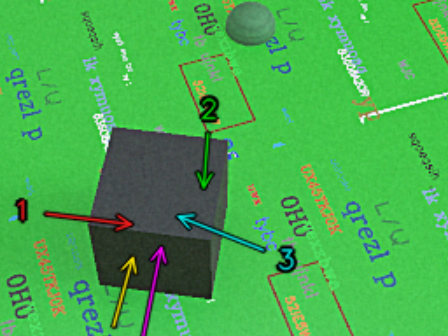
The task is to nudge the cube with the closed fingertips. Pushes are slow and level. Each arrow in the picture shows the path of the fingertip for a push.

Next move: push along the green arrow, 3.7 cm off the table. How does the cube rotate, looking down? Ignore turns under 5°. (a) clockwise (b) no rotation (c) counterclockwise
a
